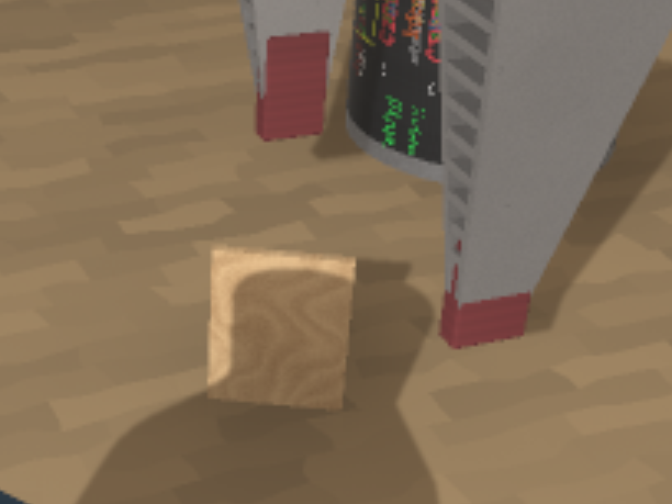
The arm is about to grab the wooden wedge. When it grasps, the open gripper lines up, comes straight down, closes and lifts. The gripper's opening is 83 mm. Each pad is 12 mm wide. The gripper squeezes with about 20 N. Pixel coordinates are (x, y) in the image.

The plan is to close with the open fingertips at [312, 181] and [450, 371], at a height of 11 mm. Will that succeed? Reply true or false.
false
